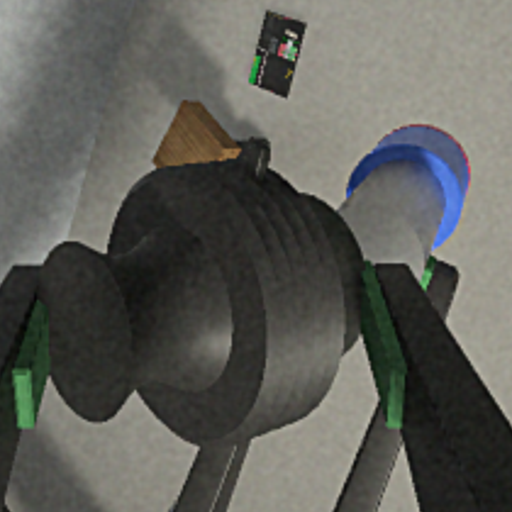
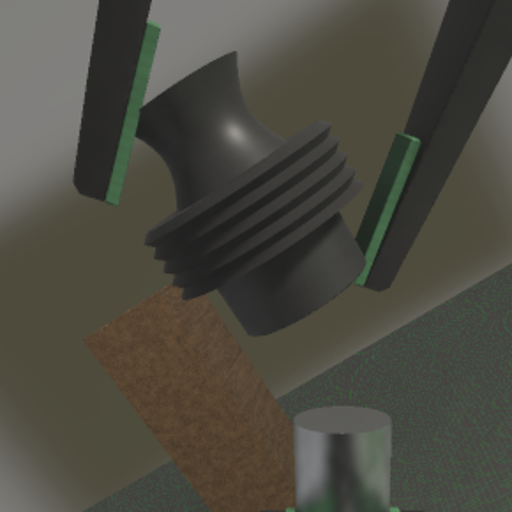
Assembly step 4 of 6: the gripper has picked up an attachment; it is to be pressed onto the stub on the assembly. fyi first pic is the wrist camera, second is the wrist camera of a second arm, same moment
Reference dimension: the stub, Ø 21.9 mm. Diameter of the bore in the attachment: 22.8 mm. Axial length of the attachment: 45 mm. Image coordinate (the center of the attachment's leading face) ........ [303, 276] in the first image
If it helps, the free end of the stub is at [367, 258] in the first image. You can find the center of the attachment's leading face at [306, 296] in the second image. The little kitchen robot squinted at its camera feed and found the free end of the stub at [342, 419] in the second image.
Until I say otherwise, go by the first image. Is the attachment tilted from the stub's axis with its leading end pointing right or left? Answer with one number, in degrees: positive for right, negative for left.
31.7
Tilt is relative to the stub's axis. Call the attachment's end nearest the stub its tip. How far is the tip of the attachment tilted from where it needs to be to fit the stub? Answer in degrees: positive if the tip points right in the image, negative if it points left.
+31.7°
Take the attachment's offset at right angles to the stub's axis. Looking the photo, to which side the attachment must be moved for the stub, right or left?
Right
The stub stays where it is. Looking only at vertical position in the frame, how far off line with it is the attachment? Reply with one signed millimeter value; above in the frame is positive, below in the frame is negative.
+3.1 mm
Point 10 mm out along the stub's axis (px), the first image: [359, 271]
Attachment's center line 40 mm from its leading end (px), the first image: [111, 323]
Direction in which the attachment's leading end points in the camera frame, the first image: [0.77, -0.06, 0.64]
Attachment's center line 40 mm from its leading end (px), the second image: [195, 118]
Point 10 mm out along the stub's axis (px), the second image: [342, 375]
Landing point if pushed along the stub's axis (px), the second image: [308, 418]
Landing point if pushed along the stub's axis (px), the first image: [332, 240]
